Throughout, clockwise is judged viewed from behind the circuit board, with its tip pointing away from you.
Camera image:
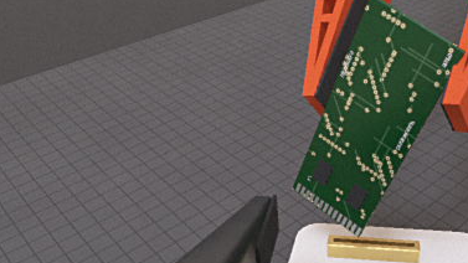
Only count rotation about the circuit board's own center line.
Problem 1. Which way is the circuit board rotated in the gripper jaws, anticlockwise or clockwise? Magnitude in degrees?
anticlockwise, 4°

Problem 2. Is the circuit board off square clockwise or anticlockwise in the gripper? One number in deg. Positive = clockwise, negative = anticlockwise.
-4
